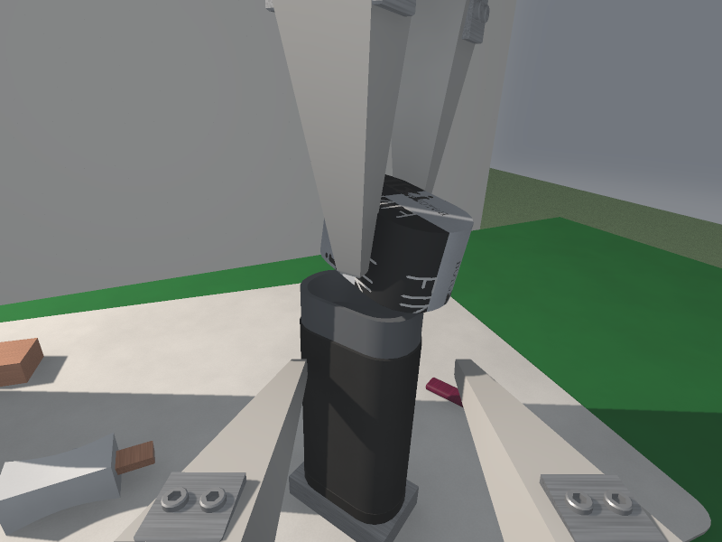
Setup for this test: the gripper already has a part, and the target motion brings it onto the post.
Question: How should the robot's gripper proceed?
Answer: Swing the part's tail end 7.3° left and 5.2° away from the camera, pivoting on its lower end. Twist it 16.7° counterclockwise, as seen from its tail end. Move the part 7.9 mm left and 3.0 mm away from the camera. Then slide it straight on.
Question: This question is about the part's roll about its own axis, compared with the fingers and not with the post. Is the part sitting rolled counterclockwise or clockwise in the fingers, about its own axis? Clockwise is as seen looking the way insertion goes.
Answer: clockwise
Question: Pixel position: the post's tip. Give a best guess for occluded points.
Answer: x=360, y=292
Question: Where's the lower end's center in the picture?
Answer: x=382, y=270
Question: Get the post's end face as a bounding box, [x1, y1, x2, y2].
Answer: [300, 269, 423, 322]
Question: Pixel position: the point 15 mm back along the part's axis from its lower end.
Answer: x=389, y=233
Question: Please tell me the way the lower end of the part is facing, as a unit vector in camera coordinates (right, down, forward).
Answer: [-0.16, 0.86, 0.49]
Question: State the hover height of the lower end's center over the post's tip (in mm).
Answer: 11.4
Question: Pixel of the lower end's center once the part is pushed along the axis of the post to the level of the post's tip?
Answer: x=380, y=297
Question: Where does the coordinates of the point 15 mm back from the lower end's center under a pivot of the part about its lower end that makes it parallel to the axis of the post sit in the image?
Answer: x=384, y=232
